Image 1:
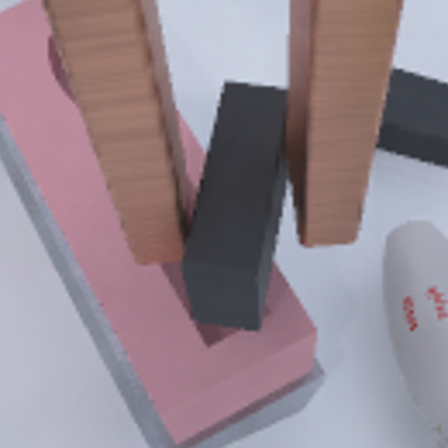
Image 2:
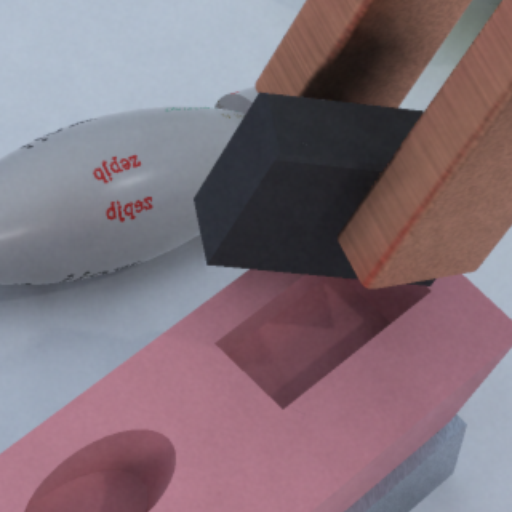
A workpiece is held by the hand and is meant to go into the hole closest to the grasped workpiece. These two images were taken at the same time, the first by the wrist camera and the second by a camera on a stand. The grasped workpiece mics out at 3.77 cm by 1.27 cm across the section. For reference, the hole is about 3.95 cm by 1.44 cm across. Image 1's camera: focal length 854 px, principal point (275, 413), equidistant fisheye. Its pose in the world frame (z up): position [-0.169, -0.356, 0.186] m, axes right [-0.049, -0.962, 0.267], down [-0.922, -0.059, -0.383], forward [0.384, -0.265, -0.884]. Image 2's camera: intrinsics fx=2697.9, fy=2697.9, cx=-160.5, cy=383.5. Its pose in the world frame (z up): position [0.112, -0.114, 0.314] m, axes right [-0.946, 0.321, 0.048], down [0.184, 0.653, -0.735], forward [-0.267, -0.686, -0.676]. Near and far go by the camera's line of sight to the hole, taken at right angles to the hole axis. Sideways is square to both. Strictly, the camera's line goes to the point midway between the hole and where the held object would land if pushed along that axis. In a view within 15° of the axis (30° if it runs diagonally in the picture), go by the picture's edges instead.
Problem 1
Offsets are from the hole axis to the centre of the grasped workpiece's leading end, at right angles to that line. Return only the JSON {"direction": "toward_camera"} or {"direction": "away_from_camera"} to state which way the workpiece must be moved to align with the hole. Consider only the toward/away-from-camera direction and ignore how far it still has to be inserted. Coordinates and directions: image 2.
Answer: {"direction": "toward_camera"}
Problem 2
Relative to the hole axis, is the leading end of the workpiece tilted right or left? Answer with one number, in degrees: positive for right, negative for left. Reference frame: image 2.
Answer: 0
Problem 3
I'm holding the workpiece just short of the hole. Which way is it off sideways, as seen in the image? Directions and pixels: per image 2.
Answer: Left.
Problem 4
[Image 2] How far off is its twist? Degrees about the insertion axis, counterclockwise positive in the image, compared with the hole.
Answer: -39
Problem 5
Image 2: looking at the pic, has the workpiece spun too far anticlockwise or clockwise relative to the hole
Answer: clockwise
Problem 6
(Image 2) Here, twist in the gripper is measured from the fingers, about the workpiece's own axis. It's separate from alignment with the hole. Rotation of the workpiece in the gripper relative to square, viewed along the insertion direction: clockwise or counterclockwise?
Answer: Clockwise
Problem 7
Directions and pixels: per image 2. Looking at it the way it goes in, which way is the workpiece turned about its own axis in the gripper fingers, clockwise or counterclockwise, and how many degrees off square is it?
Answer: 16° clockwise
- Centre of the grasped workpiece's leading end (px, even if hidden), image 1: (245, 240)
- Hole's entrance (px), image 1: (192, 251)
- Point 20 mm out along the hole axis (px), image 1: (183, 204)
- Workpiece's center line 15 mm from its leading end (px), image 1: (242, 204)
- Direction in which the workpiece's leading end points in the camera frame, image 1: [0.00, 0.25, 0.97]
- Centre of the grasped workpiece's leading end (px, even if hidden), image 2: (310, 245)
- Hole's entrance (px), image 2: (325, 316)
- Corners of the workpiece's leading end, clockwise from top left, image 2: (196, 205), (408, 227), (423, 284), (208, 264)
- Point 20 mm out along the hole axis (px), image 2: (381, 240)
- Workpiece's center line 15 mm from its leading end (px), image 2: (351, 186)
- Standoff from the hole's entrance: 4.0 mm
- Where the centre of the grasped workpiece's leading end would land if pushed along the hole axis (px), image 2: (300, 260)
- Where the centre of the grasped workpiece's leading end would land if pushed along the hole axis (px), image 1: (245, 249)
